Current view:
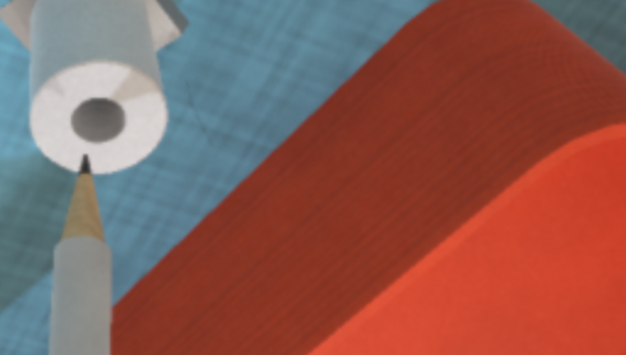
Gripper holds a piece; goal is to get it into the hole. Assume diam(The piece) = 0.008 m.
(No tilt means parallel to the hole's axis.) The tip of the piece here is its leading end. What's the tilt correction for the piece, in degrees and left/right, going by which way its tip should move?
5° left

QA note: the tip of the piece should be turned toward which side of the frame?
Left

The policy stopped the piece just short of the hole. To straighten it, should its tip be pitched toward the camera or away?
Its tip should be pitched away from the camera.

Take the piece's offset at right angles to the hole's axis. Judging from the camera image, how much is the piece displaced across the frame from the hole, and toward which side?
2.4 mm toward the left

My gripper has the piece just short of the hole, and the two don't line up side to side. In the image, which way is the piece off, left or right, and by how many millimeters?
Left, 2.4 mm

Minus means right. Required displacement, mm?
-2.4 mm

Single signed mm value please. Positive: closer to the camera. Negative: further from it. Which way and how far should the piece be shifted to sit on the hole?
1.0

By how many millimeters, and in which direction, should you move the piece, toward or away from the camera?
1.0 mm toward the camera

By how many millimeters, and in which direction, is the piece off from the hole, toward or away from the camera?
1.0 mm away from the camera
